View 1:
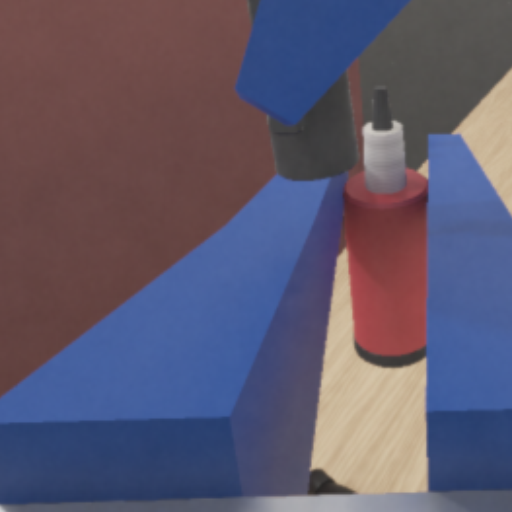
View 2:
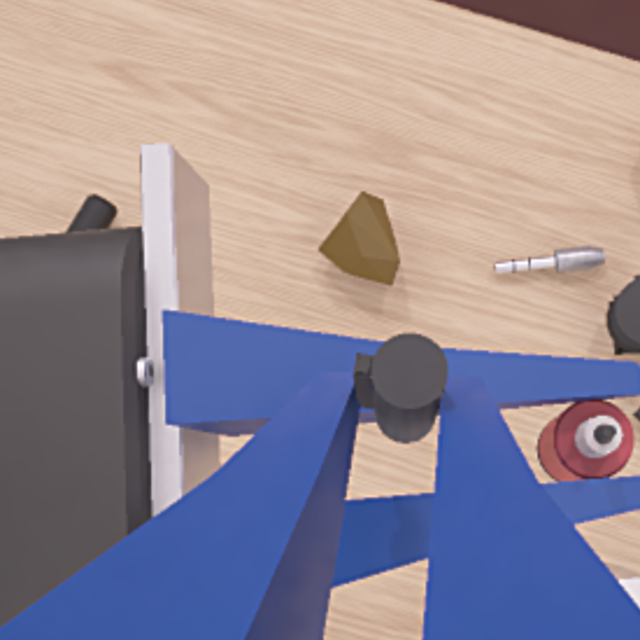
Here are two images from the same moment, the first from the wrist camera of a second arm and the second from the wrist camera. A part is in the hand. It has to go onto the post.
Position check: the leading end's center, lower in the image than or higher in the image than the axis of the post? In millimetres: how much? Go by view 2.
higher, 2.7 mm

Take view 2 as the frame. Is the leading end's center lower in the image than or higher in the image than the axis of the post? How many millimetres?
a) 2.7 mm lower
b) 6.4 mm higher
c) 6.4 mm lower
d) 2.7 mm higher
d

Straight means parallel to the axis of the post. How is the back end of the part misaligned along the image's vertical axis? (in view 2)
Tilted up

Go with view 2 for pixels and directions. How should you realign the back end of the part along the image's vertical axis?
Tilt it down

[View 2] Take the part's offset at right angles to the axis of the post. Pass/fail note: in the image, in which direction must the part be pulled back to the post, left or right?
Right

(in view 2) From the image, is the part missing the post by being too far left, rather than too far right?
Yes

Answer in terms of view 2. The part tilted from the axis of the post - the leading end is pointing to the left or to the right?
left

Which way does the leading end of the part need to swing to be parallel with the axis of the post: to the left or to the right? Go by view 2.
right
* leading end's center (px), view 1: (318, 165)
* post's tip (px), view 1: (380, 87)
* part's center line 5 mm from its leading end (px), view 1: (312, 126)
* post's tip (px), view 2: (610, 431)
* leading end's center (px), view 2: (405, 413)
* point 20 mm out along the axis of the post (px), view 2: (633, 420)
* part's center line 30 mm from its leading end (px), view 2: (409, 373)
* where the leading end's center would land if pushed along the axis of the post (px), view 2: (406, 414)
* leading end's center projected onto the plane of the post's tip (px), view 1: (319, 181)

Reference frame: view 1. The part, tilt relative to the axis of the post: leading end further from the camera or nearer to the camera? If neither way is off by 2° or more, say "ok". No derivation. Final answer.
nearer

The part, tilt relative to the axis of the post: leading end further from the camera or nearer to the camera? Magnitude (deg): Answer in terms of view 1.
nearer, 5°

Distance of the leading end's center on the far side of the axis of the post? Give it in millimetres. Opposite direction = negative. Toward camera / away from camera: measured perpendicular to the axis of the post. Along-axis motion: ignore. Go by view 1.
-32.3

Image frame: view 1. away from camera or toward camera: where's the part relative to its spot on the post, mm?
toward camera, 32.3 mm

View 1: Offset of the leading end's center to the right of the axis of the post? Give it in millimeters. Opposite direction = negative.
-9.2

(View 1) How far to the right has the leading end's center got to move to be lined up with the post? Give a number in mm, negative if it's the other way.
9.2
